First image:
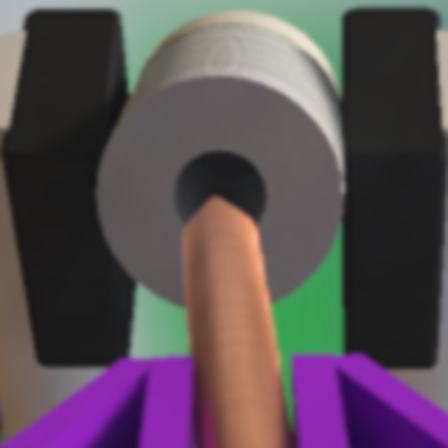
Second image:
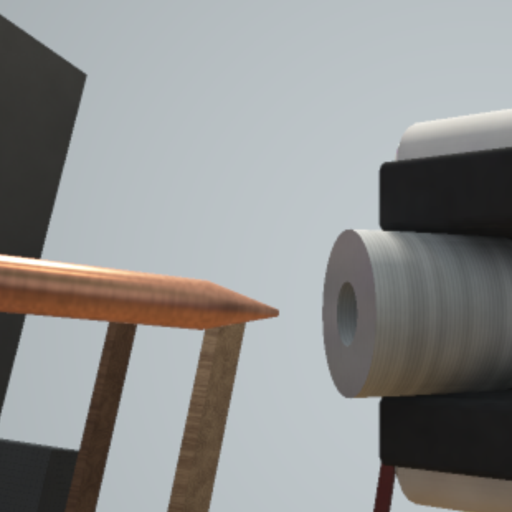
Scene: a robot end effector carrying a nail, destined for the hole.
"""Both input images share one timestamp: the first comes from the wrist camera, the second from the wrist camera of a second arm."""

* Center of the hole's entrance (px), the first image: (219, 196)
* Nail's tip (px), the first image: (214, 200)
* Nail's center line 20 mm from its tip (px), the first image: (228, 314)
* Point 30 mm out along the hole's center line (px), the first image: (190, 334)
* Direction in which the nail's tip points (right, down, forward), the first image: [-0.06, -0.24, 0.97]
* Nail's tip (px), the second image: (277, 313)
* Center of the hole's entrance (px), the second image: (346, 313)
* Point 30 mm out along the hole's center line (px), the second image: (42, 313)
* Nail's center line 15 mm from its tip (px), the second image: (131, 297)
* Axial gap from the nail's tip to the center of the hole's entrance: 7.3 mm
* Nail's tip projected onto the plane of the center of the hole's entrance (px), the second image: (341, 313)
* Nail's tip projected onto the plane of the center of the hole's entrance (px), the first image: (220, 173)

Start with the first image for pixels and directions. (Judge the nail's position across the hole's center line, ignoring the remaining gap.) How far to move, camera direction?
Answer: 1.7 mm away from the camera.

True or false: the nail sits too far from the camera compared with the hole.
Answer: False

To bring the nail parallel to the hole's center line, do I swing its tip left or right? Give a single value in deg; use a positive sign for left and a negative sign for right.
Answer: -7

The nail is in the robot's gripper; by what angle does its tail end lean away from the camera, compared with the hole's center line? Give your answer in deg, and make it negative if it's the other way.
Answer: 3

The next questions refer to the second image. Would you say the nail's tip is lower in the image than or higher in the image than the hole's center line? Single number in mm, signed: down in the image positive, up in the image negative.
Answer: -0.1

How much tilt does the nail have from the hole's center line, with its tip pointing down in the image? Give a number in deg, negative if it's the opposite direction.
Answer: 6

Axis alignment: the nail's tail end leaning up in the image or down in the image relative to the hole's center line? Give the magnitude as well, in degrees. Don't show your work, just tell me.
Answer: 6° up
